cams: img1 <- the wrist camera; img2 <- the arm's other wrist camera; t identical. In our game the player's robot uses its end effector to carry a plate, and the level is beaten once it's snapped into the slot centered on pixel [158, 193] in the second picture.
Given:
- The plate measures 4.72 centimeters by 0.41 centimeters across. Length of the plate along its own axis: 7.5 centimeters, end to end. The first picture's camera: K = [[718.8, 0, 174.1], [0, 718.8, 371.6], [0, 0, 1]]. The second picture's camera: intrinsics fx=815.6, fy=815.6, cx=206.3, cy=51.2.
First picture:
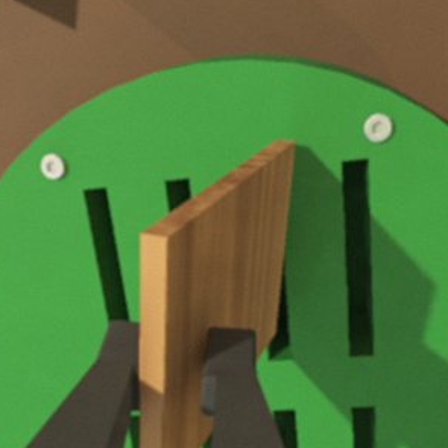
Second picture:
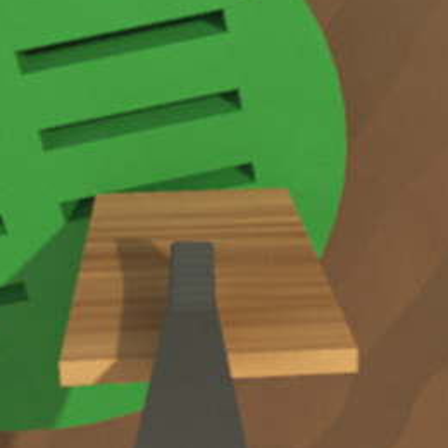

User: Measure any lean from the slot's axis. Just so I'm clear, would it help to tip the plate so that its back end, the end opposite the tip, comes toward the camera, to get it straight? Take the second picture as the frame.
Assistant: No
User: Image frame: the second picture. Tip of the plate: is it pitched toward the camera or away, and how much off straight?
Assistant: Away, 11.5°
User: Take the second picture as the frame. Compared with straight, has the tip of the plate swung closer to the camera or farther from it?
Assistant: farther
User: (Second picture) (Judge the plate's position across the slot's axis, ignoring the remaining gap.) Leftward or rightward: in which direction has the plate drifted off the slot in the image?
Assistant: Rightward
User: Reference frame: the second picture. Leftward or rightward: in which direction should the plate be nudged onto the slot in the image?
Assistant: Leftward
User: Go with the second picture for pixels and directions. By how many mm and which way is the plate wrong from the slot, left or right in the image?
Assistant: 8 mm right
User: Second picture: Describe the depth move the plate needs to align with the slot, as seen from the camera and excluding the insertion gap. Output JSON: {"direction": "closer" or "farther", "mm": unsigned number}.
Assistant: {"direction": "closer", "mm": 1}
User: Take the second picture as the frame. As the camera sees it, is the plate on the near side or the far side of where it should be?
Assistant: the far side
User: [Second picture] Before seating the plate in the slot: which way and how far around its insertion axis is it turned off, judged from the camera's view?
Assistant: clockwise 10.3°
